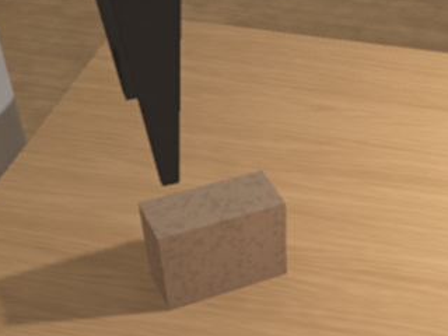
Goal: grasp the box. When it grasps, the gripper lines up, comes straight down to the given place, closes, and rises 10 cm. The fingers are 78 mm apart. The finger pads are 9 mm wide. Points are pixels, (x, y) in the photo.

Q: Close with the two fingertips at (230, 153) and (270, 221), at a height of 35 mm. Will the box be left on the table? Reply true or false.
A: true
